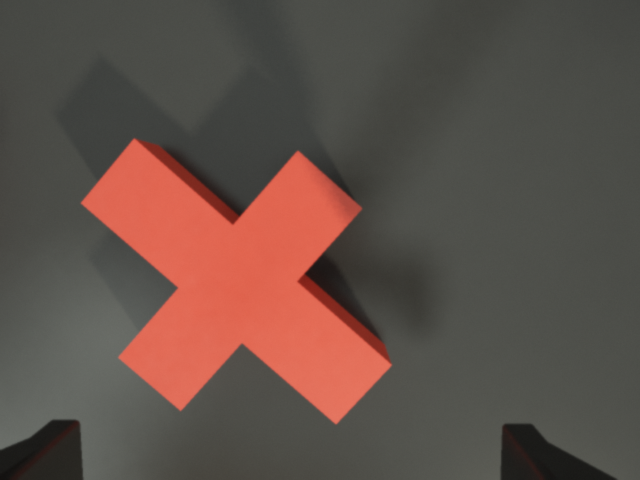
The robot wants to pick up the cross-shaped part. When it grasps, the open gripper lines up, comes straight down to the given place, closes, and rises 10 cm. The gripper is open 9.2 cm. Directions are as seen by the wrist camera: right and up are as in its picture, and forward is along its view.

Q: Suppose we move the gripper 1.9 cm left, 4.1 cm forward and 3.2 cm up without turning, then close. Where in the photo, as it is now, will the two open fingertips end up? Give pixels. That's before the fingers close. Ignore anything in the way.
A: [87, 287] and [386, 287]

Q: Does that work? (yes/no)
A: yes

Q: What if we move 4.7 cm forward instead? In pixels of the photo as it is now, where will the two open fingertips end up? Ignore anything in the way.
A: [156, 386] and [443, 387]

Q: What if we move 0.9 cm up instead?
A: [82, 411] and [500, 414]

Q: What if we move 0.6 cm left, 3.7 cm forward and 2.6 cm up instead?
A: [124, 309] and [432, 309]
